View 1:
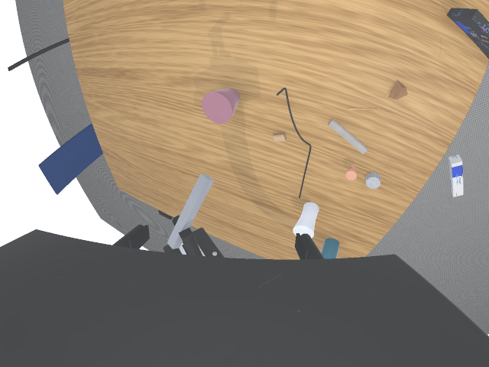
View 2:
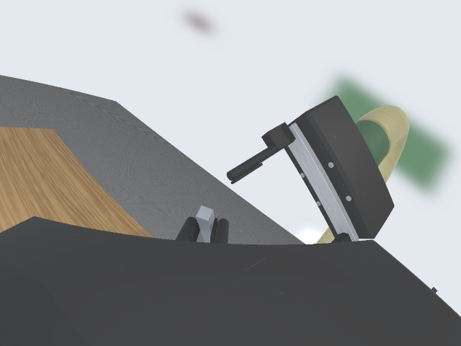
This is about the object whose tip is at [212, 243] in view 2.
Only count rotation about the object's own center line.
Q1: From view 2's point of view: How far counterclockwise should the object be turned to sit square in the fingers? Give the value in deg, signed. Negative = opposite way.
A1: +18
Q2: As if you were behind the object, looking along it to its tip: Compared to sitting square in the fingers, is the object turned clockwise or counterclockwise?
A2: Clockwise
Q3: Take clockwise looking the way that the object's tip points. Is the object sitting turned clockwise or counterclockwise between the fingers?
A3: Clockwise
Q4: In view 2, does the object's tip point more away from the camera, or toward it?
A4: Away
